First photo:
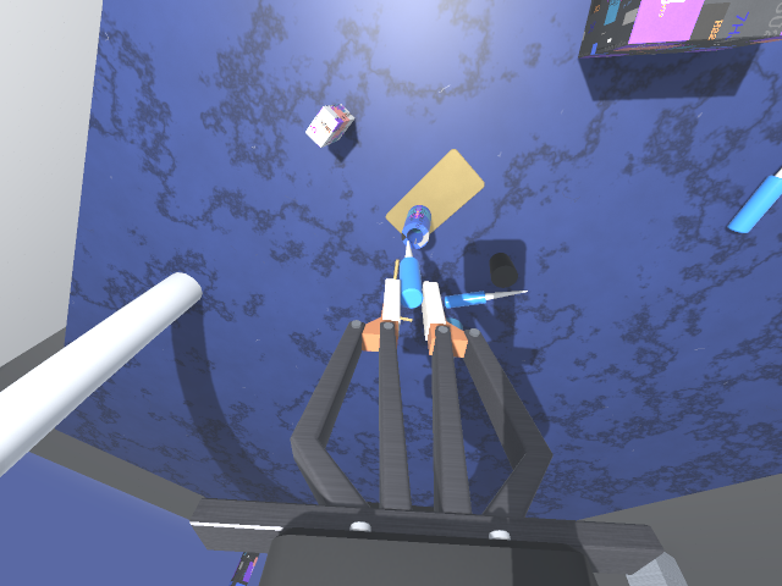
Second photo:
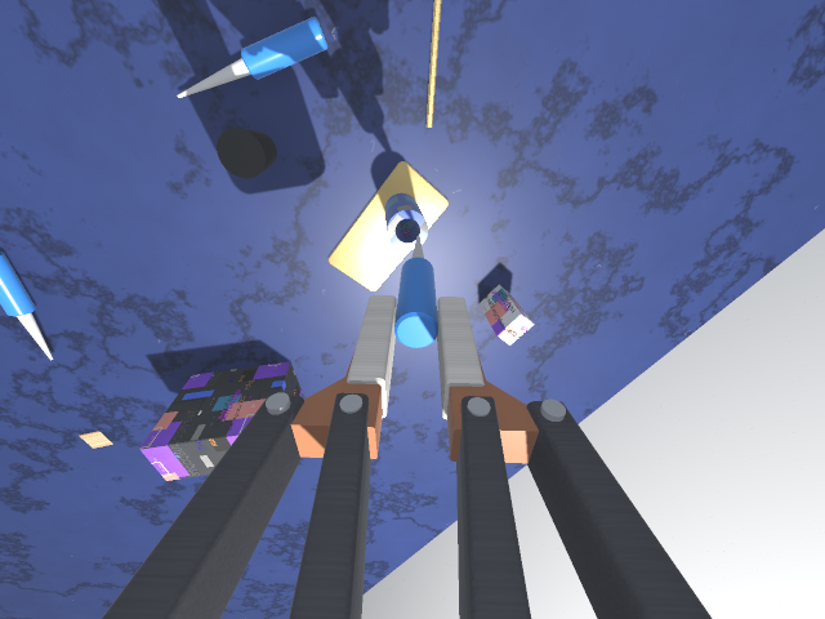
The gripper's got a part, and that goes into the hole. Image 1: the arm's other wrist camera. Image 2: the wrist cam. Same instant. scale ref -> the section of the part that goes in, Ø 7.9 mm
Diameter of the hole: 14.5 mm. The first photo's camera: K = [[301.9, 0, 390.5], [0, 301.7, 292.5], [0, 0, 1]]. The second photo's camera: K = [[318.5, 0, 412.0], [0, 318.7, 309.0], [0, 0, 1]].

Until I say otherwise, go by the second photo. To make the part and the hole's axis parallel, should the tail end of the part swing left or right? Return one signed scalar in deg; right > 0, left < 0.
7

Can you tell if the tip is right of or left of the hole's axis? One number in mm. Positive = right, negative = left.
5

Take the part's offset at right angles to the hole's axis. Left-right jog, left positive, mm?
5 mm
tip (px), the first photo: [408, 241]
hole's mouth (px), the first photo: [415, 236]
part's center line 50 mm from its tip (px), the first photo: [409, 269]
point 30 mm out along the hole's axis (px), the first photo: [411, 251]
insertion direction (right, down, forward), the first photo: [0.15, -0.55, 0.82]
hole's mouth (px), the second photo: [407, 231]
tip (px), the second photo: [418, 236]
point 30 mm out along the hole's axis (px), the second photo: [413, 248]
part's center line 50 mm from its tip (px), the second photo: [417, 277]
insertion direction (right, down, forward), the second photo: [-0.10, -0.50, 0.86]
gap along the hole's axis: 12 mm
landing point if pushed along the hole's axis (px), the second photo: [415, 230]
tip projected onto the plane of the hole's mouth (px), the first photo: [409, 235]

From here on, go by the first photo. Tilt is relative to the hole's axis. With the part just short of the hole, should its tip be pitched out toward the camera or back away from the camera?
Out toward the camera

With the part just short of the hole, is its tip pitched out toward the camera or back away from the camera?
Back away from the camera

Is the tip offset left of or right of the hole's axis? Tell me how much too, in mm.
left, 5 mm
